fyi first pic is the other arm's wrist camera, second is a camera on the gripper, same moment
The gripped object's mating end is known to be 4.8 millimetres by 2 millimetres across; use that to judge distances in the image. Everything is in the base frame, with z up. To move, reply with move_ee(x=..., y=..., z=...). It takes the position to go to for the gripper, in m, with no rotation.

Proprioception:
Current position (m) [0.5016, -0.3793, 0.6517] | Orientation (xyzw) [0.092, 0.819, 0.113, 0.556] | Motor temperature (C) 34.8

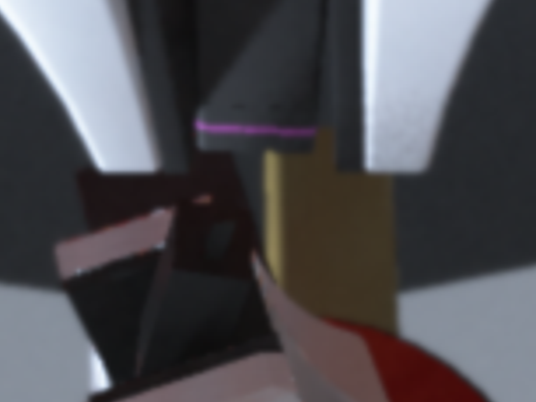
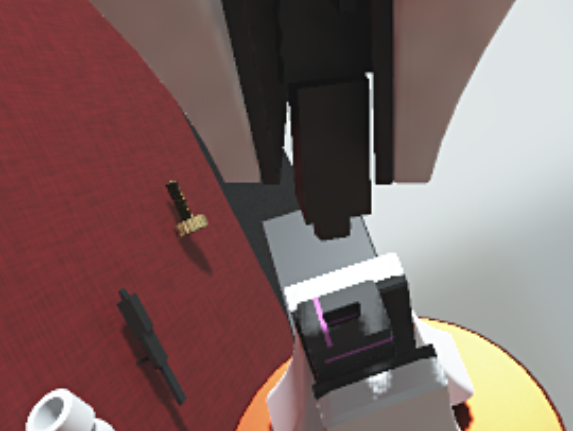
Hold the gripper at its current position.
move_ee(x=0.5016, y=-0.3793, z=0.6517)
